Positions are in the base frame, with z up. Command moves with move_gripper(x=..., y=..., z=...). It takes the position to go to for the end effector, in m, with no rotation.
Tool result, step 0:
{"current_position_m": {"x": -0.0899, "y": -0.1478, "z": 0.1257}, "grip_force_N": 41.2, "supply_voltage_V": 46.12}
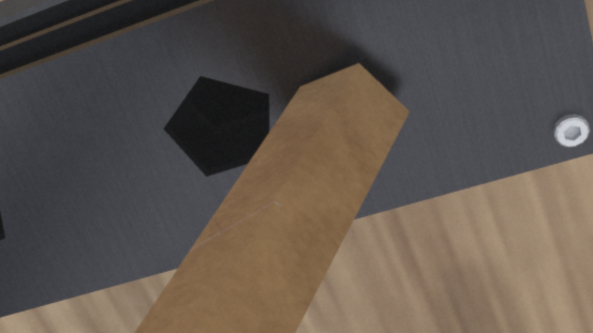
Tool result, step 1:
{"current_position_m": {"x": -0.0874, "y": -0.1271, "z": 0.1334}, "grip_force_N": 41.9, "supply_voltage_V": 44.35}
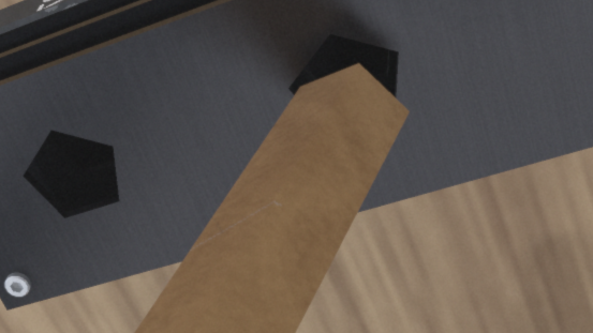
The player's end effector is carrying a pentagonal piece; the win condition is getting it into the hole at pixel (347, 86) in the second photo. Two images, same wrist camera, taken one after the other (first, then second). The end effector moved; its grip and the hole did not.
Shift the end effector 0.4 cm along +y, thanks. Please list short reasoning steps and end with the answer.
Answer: Now at {"x": -0.0874, "y": -0.1271, "z": 0.1334}
Move by {"x": 0.0000, "y": 0.0040, "z": 0.0000}
x: -0.0874 + 0.0000 = -0.0874
y: -0.1271 + 0.0040 = -0.1231
z: 0.1334 + 0.0000 = 0.1334
So: move_gripper(x=-0.0874, y=-0.1231, z=0.1334)
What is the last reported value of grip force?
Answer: 41.9 N
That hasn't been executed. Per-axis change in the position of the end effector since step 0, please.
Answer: {"x": 0.0025, "y": 0.0207, "z": 0.0077}
